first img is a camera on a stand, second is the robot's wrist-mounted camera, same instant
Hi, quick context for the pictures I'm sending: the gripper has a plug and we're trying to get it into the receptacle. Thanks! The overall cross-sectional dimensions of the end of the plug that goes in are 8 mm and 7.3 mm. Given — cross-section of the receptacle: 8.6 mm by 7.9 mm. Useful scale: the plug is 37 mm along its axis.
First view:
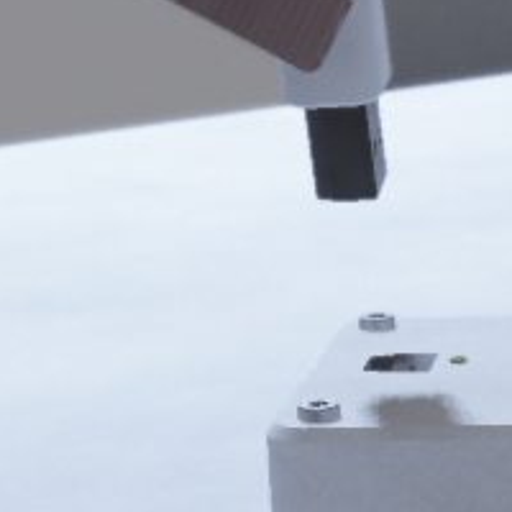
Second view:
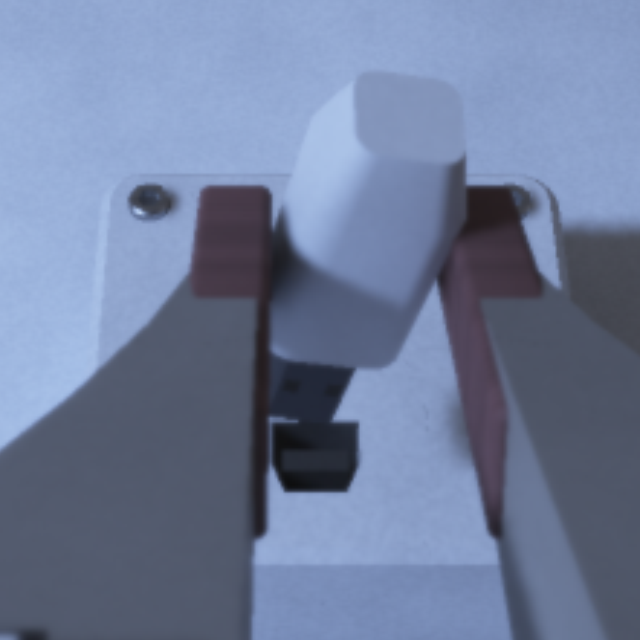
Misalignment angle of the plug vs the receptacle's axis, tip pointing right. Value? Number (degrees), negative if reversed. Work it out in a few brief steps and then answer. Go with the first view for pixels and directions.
Tip at [351, 189]
10 mm back along its center line: [340, 107]
If it were straight, that would be at [346, 103]
The difference has a component of 6.1 px left
At about 8.88 px/mm, that's 6.1 / 8.88 = 0.7 mm
Its upper end leans asin(0.7 / 10) = 4° that way, so its tip points right
Final answer: +4

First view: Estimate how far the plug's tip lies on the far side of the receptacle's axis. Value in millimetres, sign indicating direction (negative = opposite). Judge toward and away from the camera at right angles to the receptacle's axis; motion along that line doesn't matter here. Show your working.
The first view: tip at [351, 189], receptacle at [400, 362]
The second view: tip at [297, 384], receptacle at [315, 455]
Let g be the gap along the axis, d the offset away from the first view's camera, and s the offset to the right in the first view
s ≈ -4.4 mm
In the first view it looks 20.0 mm out along the axis: 0.97 g + 0.25 d = 20.0
In the second view it looks -1.7 mm across the axis (right is positive): -0.98 d - 0.2 s = -1.7
Solving: g = 19.9 mm, d = 2.6 mm
Final answer: +2.6

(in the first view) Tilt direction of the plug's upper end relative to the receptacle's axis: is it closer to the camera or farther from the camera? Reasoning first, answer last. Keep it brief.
Tip at [351, 189]
10 mm back along its center line: [340, 107]
If it were straight, that would be at [346, 103]
The difference has a component of 2.3 px closer to the camera
At about 1.21 px/mm, that's 2.3 / 1.21 = 1.9 mm
Its upper end leans asin(1.9 / 10) = 11° that way, so its tip points farther from the camera
Final answer: closer

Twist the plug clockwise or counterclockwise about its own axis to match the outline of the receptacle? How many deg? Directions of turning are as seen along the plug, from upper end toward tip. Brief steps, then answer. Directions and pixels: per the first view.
Across its tip, its midline runs from [320, 191] to [383, 187]
Matched to the receptacle, that would run from [320, 191] to [383, 187]
So it's rolled about 0°
Final answer: 0°

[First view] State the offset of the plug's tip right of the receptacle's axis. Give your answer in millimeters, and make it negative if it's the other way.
-4.4

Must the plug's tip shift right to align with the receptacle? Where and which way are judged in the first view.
yes
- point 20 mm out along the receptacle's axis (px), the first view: [390, 191]
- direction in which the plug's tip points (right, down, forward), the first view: [0.09, 0.93, 0.37]
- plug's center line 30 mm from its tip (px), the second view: [384, 176]
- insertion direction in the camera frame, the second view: [0.00, 0.64, 0.77]
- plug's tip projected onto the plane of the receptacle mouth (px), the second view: [296, 500]
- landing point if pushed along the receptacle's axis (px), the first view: [361, 359]
